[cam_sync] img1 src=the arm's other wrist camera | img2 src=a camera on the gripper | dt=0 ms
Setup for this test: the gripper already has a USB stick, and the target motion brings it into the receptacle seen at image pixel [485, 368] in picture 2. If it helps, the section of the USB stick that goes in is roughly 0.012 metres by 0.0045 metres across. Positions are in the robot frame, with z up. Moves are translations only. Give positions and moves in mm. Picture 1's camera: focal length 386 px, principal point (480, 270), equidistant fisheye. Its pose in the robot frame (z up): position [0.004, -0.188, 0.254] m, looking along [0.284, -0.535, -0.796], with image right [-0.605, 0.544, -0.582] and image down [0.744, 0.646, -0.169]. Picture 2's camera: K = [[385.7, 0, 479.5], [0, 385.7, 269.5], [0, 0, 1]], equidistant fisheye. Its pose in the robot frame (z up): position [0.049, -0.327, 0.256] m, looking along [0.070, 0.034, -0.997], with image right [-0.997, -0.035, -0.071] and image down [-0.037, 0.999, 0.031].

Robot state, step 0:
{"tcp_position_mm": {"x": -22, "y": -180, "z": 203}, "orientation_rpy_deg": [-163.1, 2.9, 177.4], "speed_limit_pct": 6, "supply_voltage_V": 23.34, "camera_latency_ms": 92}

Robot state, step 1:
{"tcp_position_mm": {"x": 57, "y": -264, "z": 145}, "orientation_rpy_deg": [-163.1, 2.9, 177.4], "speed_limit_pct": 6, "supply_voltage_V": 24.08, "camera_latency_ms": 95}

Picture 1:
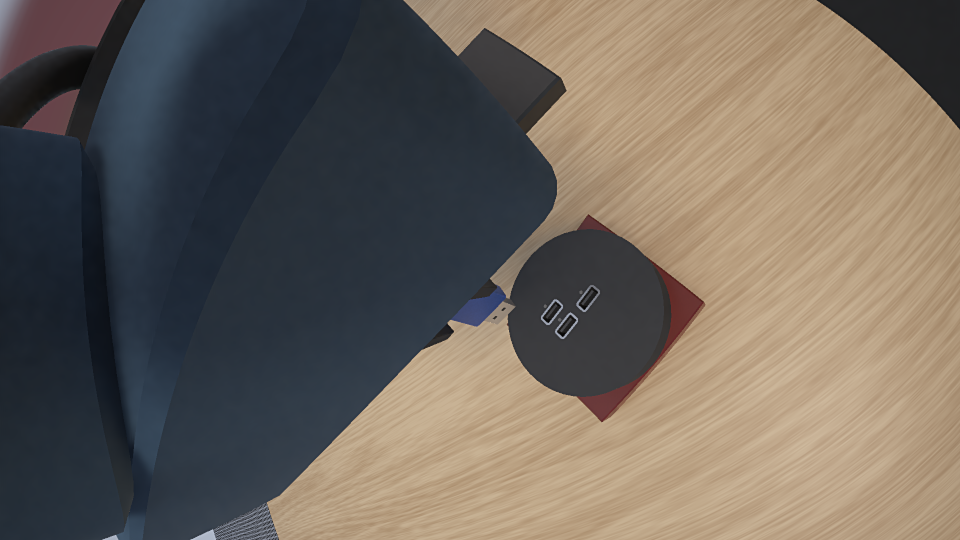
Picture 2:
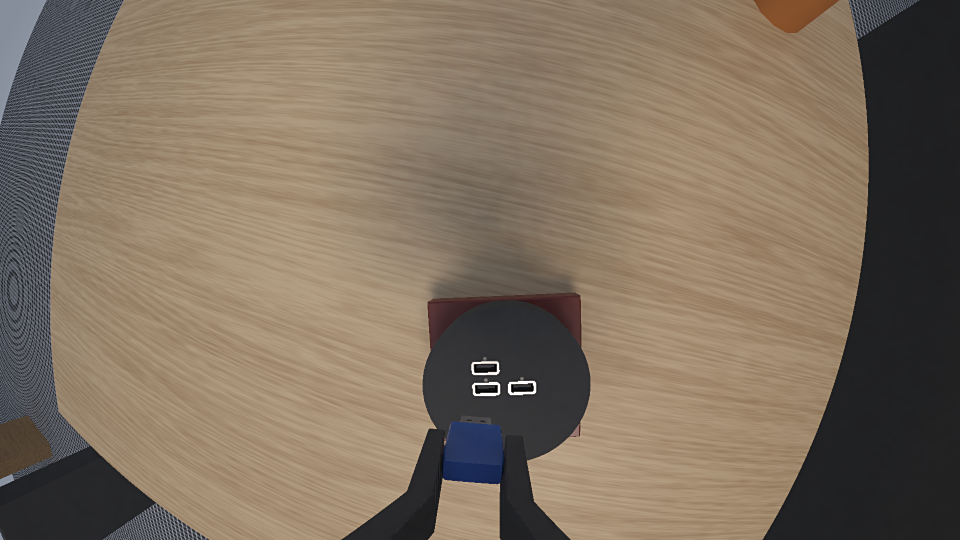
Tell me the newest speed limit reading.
6%
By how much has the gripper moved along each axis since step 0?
{"x": 79, "y": -84, "z": -58}
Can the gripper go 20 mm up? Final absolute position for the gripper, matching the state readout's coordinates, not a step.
{"x": 57, "y": -264, "z": 165}
